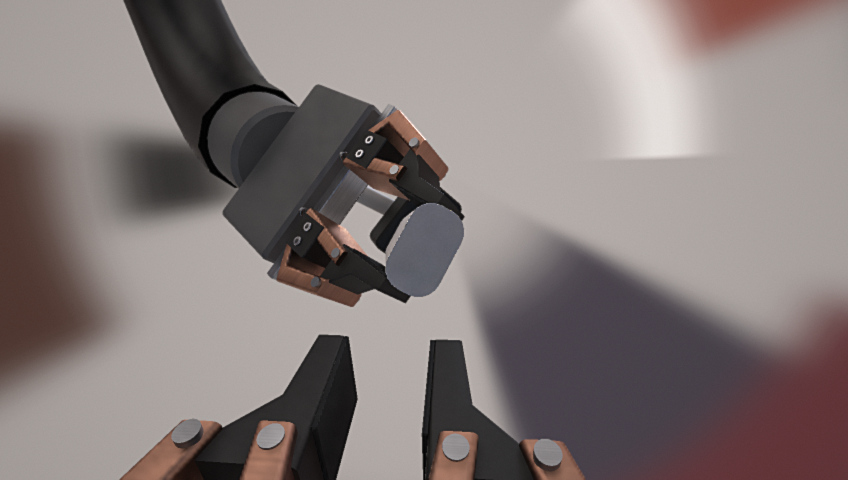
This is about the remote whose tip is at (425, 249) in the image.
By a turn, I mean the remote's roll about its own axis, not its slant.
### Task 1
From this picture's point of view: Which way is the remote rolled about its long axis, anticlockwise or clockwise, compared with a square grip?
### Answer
anticlockwise

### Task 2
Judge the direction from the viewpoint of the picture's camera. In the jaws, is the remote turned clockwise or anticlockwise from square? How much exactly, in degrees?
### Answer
anticlockwise, 6°

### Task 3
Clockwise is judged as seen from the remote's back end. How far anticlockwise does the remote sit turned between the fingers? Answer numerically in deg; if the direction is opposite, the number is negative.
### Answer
-6

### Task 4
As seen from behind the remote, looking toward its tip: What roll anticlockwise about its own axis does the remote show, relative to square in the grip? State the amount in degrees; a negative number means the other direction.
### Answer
-6
